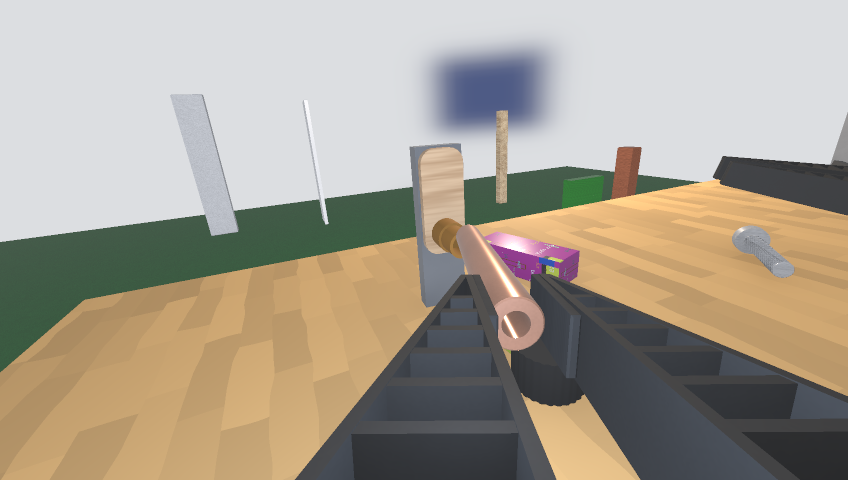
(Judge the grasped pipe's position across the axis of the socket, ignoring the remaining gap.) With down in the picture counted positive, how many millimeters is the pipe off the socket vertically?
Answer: -18.1 mm
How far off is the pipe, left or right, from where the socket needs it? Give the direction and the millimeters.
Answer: 11.5 mm left
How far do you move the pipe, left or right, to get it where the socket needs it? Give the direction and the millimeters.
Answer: 11.5 mm right
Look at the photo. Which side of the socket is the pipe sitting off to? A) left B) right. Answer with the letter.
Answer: A
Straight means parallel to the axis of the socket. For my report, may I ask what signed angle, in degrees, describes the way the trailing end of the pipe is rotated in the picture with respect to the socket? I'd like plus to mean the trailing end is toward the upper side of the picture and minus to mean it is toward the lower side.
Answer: +7°
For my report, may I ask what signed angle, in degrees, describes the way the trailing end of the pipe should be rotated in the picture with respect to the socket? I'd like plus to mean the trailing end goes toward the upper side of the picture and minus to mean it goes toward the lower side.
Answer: -7°
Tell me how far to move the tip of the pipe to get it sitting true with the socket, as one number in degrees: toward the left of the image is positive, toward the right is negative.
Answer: 19°
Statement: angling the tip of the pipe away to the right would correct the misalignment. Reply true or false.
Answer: false
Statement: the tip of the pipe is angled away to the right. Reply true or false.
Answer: true
